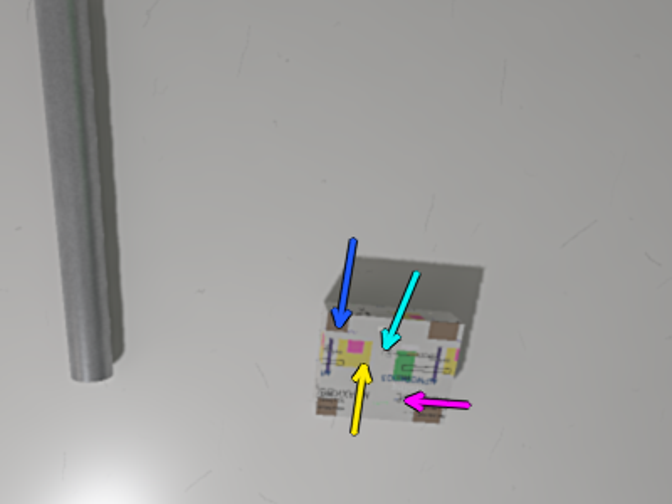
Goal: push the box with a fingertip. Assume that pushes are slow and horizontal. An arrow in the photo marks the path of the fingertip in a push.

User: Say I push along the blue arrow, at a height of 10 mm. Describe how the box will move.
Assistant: It slides, and turns counterclockwise by about 15° (seen from above).
